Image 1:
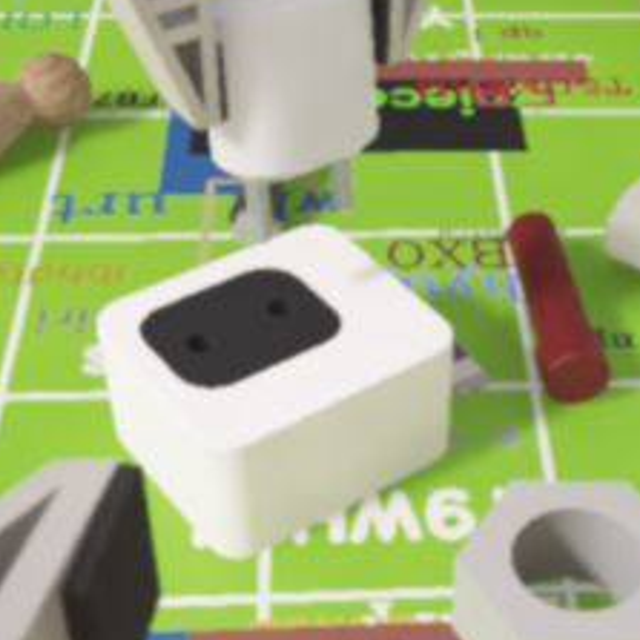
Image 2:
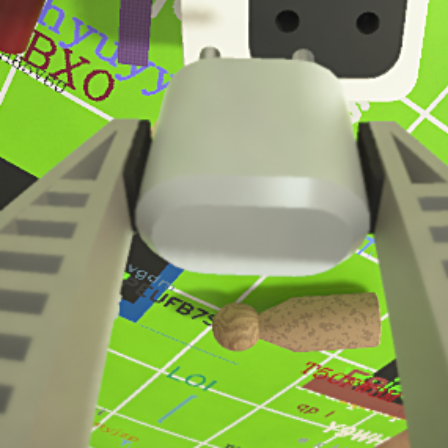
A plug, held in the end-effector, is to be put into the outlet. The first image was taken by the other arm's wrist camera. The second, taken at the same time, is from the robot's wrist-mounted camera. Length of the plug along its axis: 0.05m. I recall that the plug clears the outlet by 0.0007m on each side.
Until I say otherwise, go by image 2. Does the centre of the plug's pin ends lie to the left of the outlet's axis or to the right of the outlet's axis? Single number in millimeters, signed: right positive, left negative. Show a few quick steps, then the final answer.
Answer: Tip at (256, 55), outlet at (328, 22)
Gap along the axis ≈ 17.1 mm
Pushed straight in, it lands at (256, 24)
Its miss has a component of 71.0 px left
Scale that way ≈ 4.3 px/mm
Offset = 71.0 / 4.3 = 16.5 mm
Answer: -16.5
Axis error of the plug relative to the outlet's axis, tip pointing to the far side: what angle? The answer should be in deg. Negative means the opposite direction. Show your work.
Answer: If it were straight, the plug would be seen about 25° from end-on
It's seen about 30° from end-on
Its tail end leans 30 - 25 = 5° to the far side, so its tip points to the near side
Answer: -5
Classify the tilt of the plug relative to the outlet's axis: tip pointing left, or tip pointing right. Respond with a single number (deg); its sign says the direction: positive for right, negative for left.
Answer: 2
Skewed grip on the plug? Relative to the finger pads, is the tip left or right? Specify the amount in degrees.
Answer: Right, 1 degree
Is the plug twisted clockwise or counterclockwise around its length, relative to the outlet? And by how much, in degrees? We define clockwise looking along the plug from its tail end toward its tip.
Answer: Clockwise, 1 degree
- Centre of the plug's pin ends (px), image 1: (304, 223)
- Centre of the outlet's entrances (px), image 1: (241, 324)
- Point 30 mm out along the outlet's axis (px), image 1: (228, 198)
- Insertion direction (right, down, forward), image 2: [0.03, -0.52, 0.85]
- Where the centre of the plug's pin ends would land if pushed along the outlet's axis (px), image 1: (308, 292)
